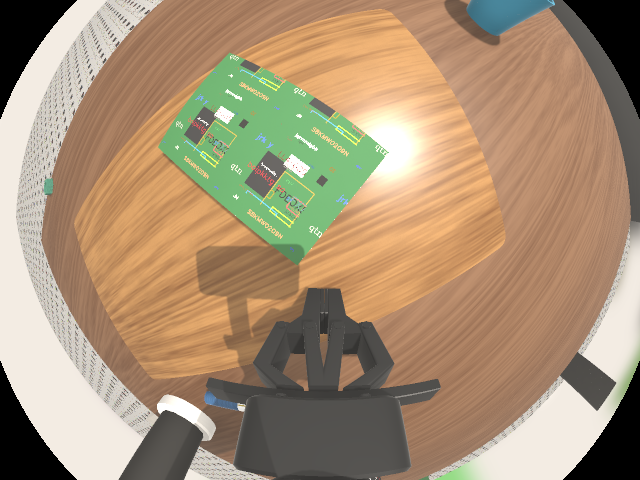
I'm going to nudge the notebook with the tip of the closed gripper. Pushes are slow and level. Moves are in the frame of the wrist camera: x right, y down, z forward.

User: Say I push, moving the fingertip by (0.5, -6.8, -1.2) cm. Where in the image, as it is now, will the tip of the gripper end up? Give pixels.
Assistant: (332, 195)

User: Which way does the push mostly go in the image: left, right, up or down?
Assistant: up

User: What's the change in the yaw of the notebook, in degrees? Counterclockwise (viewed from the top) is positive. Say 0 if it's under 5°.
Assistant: 12

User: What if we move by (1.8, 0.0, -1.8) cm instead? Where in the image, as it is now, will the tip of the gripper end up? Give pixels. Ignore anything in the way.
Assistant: (354, 307)

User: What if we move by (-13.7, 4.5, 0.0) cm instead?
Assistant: (169, 336)
